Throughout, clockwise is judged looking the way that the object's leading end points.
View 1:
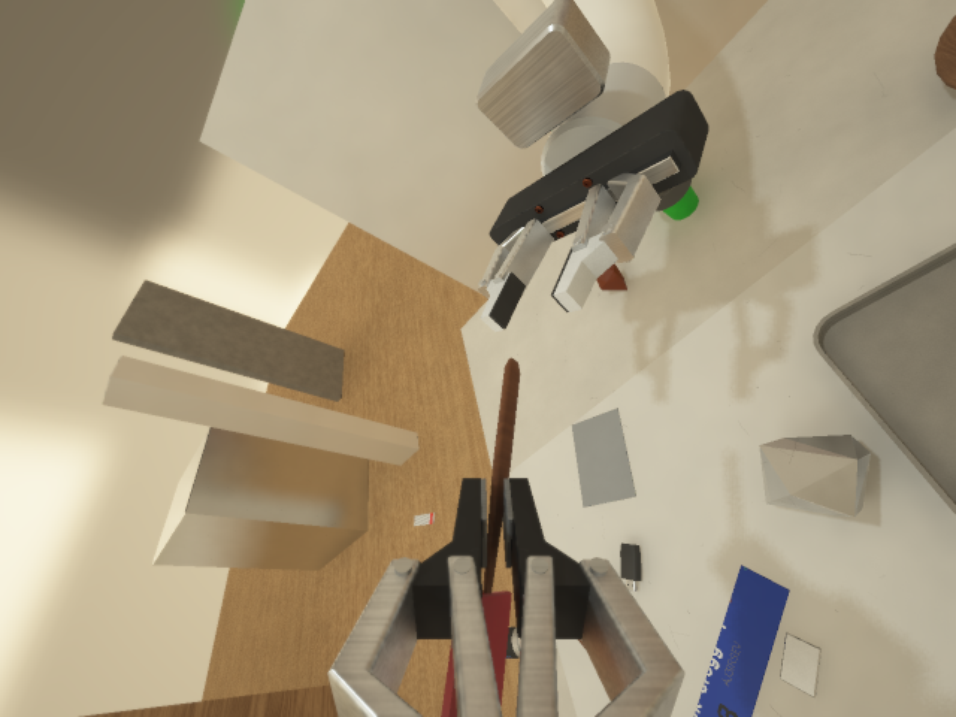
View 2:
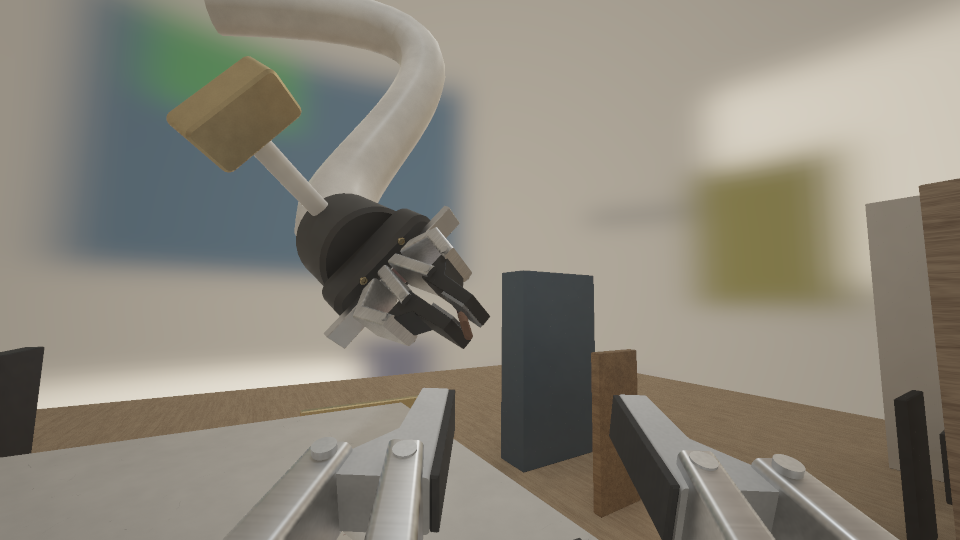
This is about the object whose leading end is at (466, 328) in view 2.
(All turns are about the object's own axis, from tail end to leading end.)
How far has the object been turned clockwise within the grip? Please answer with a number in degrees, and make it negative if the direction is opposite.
-32

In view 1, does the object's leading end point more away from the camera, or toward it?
Away

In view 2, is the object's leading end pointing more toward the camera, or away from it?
Toward
